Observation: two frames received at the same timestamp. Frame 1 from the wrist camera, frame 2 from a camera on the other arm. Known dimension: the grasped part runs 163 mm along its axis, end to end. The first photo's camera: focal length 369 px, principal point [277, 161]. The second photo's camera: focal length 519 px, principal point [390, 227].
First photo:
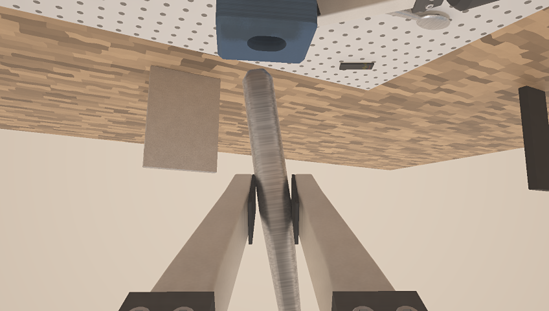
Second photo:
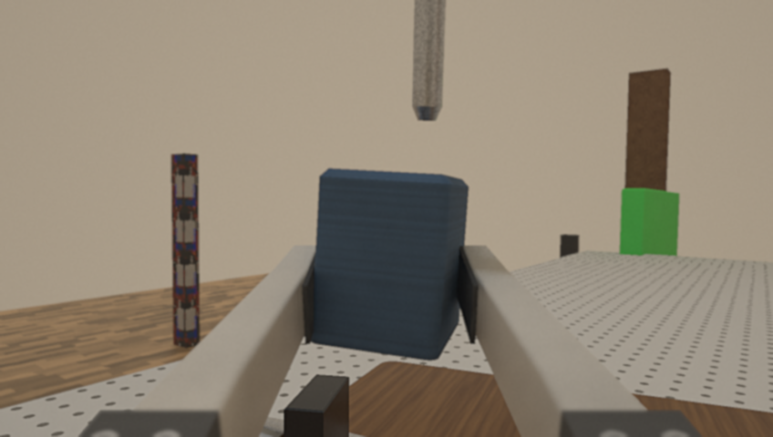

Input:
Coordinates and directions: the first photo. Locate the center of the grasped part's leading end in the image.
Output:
[256, 71]
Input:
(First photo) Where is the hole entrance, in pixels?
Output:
[266, 44]
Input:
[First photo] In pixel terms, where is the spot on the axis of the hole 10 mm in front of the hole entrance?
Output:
[266, 63]
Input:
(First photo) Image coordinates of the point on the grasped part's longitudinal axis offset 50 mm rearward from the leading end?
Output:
[271, 182]
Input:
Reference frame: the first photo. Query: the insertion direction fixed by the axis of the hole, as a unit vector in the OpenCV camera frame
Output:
[0.00, -0.97, 0.22]
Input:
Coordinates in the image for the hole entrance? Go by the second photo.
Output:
[406, 174]
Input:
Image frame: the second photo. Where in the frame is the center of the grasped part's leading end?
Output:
[426, 120]
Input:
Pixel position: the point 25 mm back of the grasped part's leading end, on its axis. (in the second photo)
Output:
[429, 30]
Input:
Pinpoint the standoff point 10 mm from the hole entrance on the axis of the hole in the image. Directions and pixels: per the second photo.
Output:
[409, 139]
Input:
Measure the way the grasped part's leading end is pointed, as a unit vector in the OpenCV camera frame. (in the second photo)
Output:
[-0.01, 0.98, 0.21]
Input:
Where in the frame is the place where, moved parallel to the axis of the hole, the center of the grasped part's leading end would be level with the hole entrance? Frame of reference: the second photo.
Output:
[423, 175]
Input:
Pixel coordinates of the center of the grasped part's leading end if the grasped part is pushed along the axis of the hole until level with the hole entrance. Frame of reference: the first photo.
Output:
[256, 38]
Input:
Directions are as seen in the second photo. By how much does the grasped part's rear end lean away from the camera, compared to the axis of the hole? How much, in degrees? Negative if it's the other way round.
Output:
-8
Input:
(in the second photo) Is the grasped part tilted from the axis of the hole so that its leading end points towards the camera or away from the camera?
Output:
Away
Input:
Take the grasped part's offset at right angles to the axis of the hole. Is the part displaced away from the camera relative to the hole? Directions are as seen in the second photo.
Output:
Yes
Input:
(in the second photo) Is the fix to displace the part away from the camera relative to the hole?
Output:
No
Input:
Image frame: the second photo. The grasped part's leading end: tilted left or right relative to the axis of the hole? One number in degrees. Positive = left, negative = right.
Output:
-2
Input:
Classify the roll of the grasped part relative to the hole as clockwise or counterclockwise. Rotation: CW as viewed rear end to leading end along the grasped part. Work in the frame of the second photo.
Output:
Counterclockwise
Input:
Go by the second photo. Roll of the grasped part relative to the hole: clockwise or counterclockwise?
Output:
Counterclockwise
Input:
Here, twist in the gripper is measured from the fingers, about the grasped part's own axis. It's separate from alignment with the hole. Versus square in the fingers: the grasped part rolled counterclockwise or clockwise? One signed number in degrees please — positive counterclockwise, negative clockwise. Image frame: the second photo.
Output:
0
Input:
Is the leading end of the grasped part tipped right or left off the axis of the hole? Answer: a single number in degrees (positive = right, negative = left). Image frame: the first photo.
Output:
-8
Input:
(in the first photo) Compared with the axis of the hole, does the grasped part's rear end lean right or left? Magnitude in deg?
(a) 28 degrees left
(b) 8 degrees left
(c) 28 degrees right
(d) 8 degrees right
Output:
d
